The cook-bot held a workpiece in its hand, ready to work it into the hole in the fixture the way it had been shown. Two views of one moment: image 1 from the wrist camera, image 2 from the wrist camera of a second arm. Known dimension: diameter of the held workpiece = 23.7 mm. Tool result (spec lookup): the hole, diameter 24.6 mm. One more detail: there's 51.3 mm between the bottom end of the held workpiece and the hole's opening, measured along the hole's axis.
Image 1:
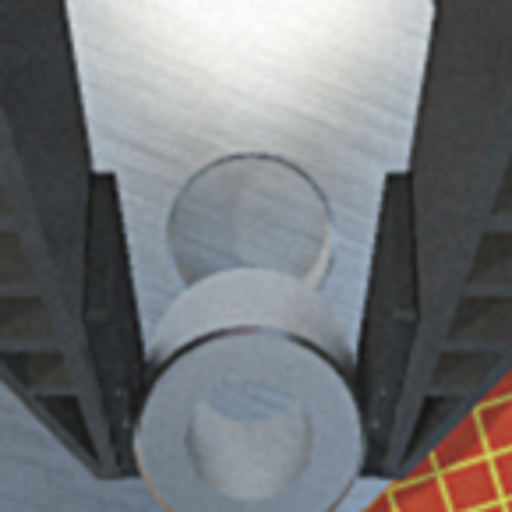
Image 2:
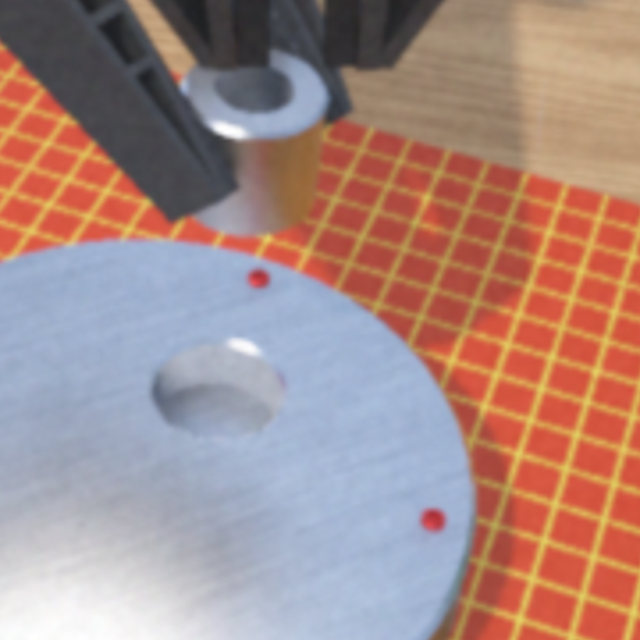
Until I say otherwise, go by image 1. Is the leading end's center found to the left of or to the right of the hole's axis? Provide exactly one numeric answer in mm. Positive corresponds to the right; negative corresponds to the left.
0.1

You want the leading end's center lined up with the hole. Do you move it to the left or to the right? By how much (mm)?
0.1 mm left

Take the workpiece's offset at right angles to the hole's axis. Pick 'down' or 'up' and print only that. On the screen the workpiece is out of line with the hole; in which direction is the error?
down

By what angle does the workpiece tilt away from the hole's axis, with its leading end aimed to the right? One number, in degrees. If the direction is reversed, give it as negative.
0
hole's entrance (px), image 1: (250, 243)
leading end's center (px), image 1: (251, 370)
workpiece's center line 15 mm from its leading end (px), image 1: (250, 417)
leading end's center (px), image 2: (246, 189)
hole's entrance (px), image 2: (218, 388)
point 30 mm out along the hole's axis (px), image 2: (227, 273)
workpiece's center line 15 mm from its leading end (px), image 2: (252, 120)
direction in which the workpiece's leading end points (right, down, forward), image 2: [-0.09, 0.73, 0.68]
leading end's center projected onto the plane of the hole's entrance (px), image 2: (228, 394)
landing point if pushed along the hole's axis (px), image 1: (251, 259)

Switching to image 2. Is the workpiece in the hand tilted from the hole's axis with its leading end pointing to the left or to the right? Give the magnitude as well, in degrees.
0 deg
